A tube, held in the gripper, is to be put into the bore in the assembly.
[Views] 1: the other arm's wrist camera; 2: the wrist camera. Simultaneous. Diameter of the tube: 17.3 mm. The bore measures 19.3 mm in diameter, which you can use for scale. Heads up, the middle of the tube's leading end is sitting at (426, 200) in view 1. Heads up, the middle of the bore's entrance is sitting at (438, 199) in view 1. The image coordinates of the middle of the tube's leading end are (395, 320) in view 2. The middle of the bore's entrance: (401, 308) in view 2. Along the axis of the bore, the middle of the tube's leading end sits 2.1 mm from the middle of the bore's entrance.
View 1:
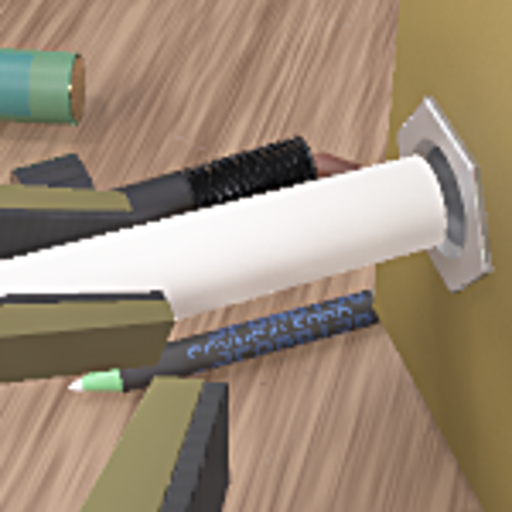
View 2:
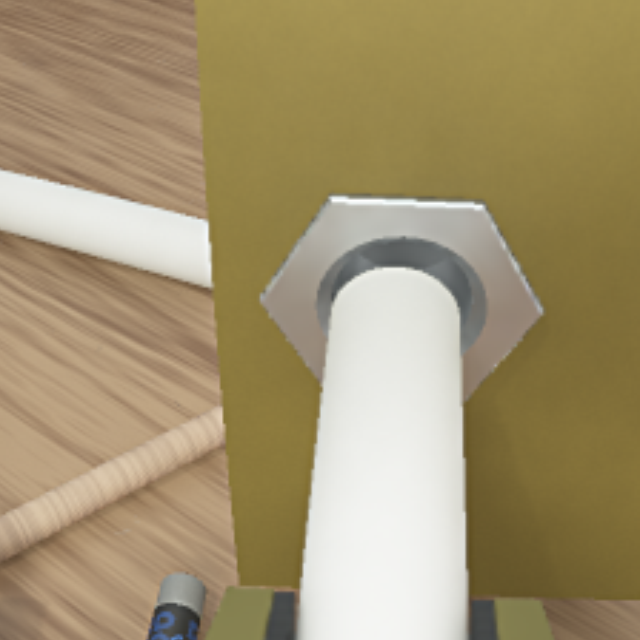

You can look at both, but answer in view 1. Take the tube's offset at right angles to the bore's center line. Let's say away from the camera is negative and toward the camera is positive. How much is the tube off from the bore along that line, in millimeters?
-0.9 mm

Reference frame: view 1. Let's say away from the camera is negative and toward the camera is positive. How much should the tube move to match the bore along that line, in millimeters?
+0.9 mm
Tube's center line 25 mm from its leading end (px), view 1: (300, 234)
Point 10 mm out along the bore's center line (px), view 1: (389, 212)
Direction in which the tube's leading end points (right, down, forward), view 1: [0.90, -0.25, 0.35]
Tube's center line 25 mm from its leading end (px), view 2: (389, 446)
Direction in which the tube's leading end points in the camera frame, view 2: [0.02, -0.68, 0.73]
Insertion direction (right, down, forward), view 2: [0.02, -0.68, 0.73]
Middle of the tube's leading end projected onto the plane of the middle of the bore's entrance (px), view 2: (395, 311)
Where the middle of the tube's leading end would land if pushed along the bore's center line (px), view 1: (435, 197)
